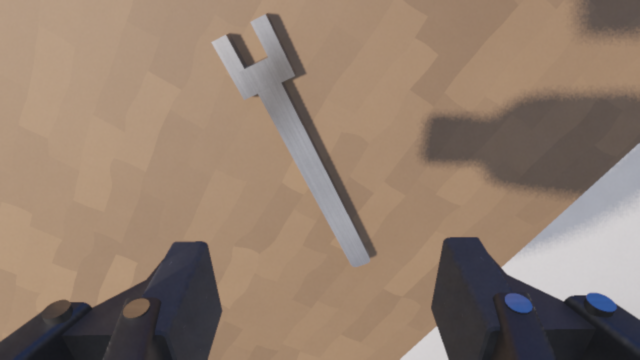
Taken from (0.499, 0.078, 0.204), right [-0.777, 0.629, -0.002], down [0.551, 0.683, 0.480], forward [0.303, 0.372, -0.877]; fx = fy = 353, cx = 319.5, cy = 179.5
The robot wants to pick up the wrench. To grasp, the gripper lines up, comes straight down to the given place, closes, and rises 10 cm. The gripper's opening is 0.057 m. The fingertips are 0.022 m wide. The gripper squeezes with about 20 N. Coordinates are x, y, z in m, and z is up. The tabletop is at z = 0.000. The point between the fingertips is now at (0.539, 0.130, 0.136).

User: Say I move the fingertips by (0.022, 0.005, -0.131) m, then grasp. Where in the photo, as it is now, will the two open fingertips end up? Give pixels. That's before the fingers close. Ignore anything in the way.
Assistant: (253, 144) and (347, 142)

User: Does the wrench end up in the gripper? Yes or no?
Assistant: Yes
